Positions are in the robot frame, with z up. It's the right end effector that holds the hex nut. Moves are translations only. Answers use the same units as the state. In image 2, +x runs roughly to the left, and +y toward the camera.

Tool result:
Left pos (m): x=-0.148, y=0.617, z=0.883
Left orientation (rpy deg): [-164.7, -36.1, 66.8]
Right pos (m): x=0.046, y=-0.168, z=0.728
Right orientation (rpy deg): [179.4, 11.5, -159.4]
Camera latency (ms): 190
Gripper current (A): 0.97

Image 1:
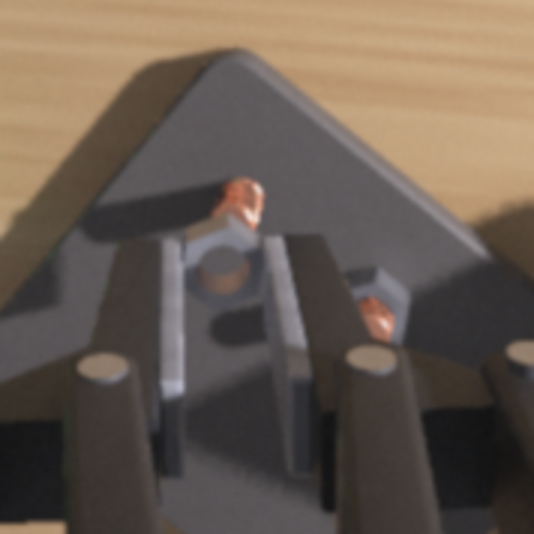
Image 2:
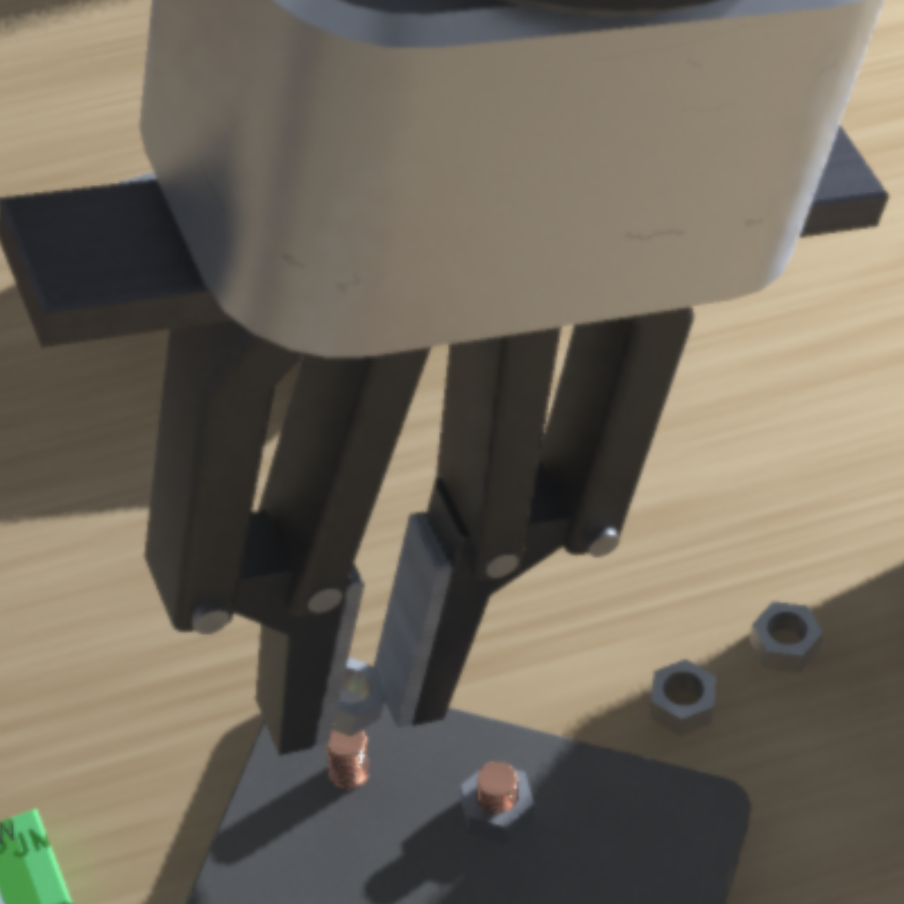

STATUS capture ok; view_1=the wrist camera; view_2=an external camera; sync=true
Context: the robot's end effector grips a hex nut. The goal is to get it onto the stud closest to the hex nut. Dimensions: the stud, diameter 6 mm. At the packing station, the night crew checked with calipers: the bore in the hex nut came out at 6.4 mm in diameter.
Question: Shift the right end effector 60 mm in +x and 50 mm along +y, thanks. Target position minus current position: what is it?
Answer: x=0.060, y=0.050, z=0.000

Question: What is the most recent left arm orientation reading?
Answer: [-164.7, -36.1, 66.8]

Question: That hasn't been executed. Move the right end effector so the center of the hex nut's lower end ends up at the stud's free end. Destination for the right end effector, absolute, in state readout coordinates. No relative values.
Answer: x=0.046, y=-0.168, z=0.719
